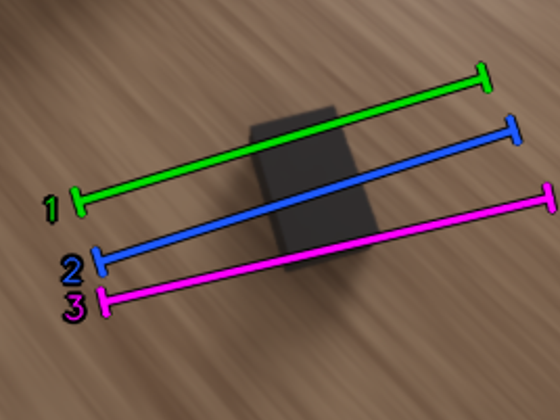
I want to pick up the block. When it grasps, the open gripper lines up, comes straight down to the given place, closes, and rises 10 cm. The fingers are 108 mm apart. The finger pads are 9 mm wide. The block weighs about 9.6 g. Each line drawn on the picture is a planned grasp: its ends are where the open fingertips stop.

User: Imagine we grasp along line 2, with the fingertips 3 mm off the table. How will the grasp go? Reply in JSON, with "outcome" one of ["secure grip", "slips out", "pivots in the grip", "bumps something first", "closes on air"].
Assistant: {"outcome": "secure grip"}
